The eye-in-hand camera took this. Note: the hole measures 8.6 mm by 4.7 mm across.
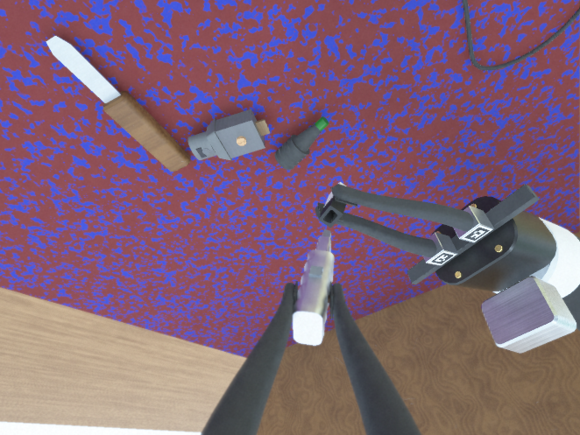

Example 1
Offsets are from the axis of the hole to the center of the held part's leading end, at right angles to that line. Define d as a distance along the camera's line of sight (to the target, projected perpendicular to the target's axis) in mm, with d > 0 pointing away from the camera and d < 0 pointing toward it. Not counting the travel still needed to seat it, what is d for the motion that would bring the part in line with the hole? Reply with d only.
-1.6

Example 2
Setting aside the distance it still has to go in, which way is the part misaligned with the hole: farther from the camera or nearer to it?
Farther

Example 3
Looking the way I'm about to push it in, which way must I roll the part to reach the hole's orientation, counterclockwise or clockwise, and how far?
Clockwise, 31°.

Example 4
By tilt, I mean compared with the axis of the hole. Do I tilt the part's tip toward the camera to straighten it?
Yes.

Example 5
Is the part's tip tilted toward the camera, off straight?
No.

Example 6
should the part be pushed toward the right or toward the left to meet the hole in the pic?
toward the left

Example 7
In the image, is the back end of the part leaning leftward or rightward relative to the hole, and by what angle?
Rightward, 5°

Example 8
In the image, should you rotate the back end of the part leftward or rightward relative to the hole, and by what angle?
Leftward, 5°

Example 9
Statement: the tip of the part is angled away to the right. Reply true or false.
false
